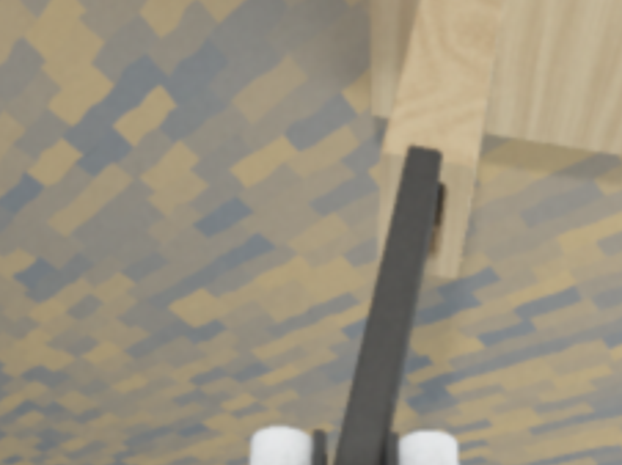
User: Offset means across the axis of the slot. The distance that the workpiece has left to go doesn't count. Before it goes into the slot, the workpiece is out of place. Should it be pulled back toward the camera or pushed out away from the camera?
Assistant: Pushed out

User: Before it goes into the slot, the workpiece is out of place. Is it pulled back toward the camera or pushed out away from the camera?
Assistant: Pulled back

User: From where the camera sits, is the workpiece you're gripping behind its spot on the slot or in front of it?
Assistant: In front
